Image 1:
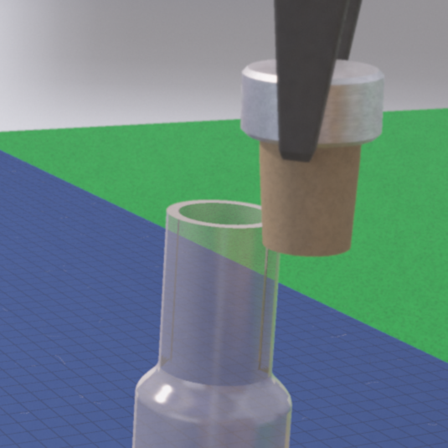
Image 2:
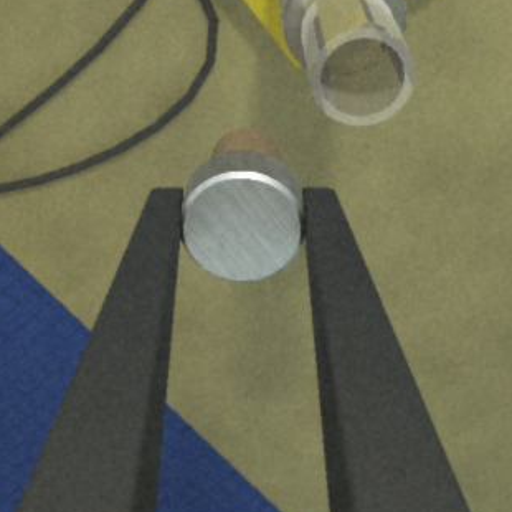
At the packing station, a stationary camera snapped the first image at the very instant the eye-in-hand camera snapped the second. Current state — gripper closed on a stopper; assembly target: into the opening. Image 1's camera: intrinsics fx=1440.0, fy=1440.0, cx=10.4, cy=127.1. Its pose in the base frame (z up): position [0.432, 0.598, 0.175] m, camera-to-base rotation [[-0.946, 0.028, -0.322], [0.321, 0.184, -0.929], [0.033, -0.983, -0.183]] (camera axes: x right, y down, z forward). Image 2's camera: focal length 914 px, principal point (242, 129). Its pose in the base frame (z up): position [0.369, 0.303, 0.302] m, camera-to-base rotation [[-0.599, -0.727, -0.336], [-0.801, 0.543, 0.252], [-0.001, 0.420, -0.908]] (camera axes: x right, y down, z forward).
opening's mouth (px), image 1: (224, 213)
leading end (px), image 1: (306, 244)
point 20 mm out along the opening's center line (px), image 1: (229, 122)
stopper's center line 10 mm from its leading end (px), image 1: (308, 194)
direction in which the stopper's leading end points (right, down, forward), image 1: [0.01, 0.98, 0.20]
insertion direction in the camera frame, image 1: [-0.03, 0.98, 0.18]
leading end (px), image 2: (246, 160)
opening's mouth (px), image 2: (362, 77)
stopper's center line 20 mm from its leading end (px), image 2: (243, 198)
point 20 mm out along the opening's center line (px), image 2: (373, 112)
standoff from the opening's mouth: 2.3 mm
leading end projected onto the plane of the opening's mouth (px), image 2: (246, 156)
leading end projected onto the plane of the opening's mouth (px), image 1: (305, 255)

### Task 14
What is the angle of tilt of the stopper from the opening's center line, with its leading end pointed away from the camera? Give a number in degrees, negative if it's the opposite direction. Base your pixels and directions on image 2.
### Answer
2

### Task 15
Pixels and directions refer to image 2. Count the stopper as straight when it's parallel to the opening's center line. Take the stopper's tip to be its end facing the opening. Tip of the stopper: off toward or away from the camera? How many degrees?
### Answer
Away, 2°

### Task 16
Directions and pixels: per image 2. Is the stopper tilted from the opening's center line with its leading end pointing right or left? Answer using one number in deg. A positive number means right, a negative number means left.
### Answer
1

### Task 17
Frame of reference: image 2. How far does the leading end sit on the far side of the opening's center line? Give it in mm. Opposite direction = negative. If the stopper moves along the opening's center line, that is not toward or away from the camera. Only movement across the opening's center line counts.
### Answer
15.9

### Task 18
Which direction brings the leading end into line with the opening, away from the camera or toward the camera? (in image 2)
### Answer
toward

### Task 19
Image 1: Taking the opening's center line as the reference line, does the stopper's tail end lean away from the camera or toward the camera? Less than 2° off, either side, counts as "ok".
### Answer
ok

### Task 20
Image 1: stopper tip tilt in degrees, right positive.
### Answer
2

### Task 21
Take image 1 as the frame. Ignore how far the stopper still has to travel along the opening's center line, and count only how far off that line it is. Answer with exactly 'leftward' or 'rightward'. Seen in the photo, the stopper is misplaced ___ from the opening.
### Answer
rightward
